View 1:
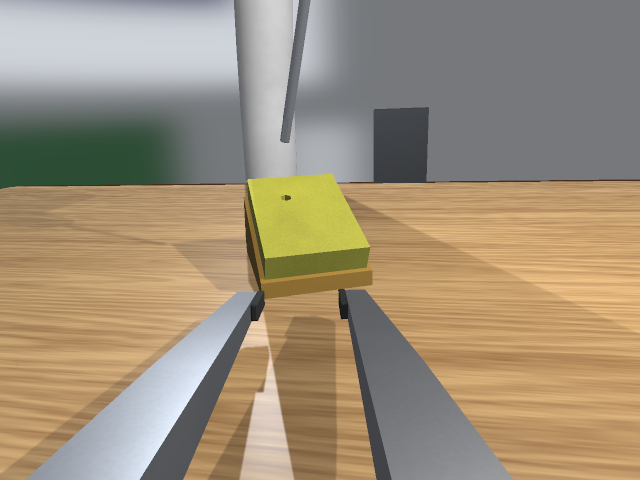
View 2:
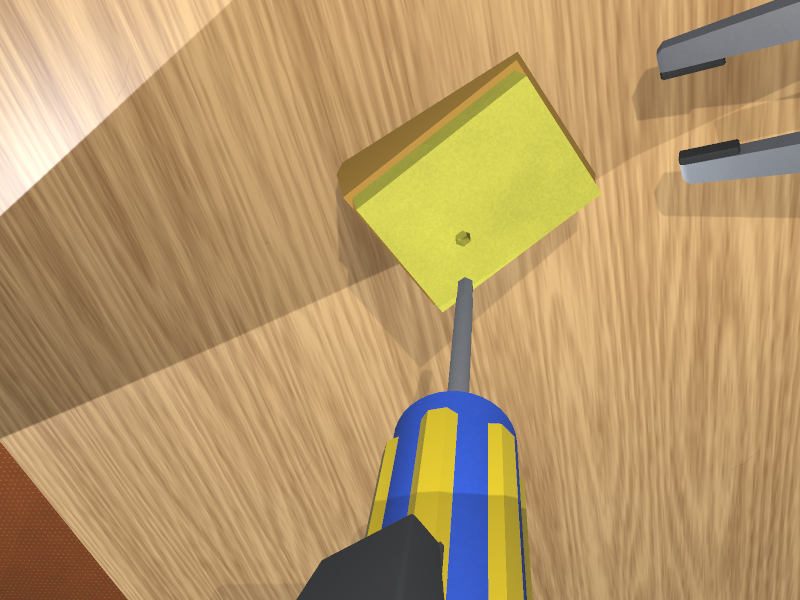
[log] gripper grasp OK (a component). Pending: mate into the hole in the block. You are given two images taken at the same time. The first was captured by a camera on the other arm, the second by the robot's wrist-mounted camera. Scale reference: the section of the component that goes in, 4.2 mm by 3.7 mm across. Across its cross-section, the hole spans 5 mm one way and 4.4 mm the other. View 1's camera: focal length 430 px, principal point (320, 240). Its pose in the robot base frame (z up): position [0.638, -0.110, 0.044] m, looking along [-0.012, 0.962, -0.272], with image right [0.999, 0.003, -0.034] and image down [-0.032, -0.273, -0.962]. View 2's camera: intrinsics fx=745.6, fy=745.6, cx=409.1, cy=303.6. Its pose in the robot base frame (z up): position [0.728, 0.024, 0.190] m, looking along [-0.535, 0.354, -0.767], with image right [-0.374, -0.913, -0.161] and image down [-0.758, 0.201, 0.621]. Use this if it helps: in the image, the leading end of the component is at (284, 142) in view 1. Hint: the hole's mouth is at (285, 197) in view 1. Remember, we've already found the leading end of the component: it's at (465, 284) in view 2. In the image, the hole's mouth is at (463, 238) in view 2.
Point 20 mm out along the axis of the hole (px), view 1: (286, 157)
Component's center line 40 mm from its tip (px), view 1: (299, 40)
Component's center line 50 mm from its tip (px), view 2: (459, 380)
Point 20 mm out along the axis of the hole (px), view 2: (480, 264)
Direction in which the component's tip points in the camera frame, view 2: [0.09, -0.41, 0.91]
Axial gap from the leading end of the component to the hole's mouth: 24 mm
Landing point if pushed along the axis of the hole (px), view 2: (446, 251)
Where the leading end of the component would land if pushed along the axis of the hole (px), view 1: (283, 190)

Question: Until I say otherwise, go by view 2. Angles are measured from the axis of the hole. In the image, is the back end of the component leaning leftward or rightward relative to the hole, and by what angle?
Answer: Leftward, 15°

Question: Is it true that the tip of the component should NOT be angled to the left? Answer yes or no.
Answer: no

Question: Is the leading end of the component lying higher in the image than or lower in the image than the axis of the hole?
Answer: Lower

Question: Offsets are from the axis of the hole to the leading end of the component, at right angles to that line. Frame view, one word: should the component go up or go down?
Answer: up
